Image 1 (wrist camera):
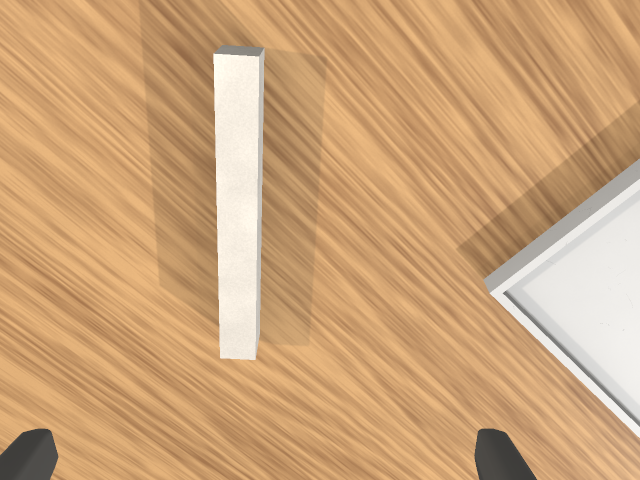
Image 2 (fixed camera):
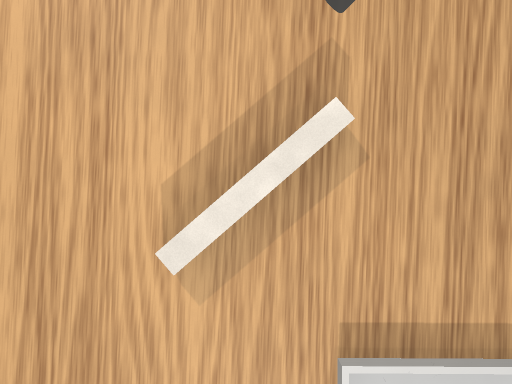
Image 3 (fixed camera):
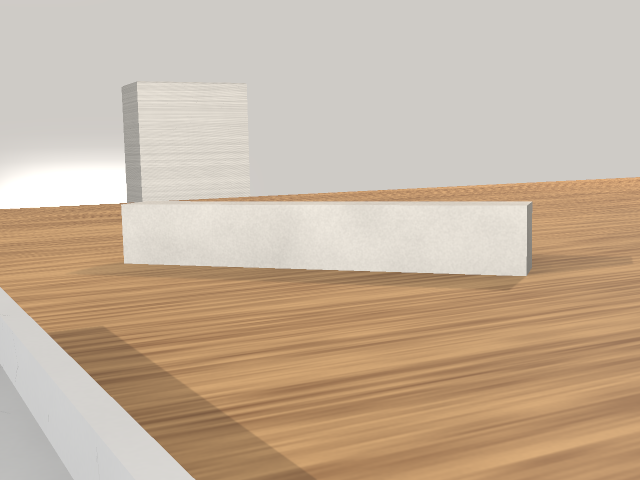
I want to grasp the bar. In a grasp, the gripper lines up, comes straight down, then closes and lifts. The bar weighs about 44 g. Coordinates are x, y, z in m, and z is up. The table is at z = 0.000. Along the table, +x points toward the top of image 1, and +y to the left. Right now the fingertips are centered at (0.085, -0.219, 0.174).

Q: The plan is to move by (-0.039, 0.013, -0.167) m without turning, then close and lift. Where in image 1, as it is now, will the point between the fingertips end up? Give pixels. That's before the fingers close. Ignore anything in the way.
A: (272, 223)

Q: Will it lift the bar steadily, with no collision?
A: Yes.
